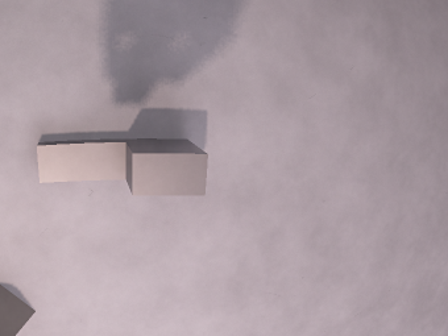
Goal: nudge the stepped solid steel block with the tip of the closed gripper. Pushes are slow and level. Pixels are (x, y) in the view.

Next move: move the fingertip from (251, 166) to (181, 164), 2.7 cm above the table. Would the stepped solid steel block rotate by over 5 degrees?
No
